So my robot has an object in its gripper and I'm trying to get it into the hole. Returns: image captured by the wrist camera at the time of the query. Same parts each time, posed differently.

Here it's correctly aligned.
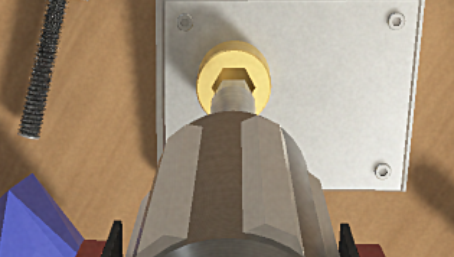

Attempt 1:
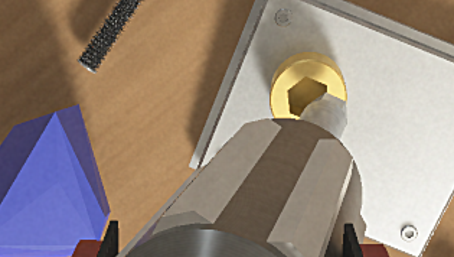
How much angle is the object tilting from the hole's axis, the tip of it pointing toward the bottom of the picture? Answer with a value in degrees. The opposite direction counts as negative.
0

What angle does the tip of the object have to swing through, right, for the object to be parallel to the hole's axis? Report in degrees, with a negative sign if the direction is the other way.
-7

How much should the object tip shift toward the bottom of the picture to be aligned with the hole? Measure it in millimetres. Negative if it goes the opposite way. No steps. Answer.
-1

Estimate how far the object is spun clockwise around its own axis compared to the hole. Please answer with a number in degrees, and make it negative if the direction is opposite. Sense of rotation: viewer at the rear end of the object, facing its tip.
1

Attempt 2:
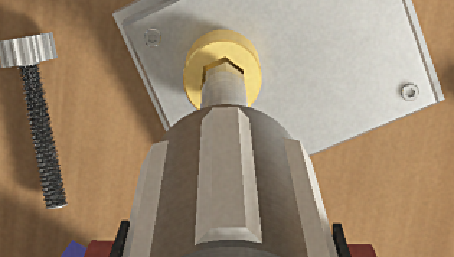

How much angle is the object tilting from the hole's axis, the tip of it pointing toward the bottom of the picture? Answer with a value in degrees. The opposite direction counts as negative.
0

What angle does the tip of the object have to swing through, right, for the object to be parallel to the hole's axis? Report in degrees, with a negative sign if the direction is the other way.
0

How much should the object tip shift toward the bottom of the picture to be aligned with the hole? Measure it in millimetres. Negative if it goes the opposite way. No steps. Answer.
0

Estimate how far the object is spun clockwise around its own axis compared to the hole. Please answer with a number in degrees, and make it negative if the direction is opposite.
0

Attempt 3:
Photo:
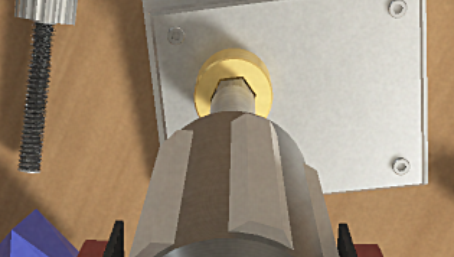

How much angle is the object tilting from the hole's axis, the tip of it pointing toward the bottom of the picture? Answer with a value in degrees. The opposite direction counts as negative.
0

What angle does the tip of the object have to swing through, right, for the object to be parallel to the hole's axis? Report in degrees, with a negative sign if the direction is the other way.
0

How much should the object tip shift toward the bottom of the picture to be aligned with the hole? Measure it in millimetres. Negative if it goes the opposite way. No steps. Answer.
0

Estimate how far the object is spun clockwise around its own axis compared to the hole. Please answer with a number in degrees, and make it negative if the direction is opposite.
0

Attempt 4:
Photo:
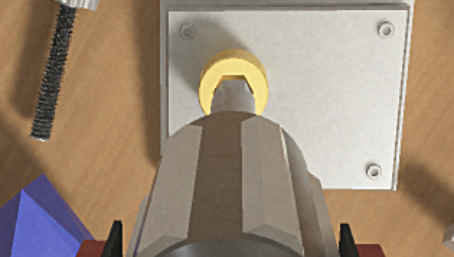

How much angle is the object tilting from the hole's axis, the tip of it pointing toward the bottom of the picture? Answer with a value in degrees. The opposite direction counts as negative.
0

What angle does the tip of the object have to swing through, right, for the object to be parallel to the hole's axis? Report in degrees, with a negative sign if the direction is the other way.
0

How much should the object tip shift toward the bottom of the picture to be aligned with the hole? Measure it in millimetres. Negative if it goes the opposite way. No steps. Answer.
4

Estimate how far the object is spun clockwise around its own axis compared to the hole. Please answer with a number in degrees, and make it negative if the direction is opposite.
0

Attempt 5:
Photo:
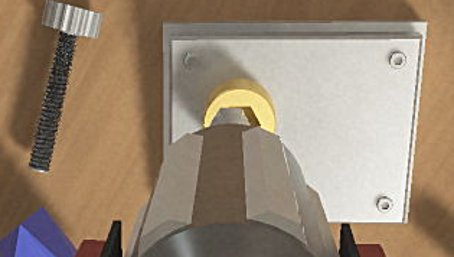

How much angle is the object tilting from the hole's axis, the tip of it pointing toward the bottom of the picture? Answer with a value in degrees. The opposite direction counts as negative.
3

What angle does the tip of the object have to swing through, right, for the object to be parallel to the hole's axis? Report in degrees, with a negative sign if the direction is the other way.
0

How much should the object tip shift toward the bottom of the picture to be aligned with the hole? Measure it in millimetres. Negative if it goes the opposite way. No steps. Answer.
3

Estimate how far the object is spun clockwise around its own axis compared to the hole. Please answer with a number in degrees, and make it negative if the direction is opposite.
2
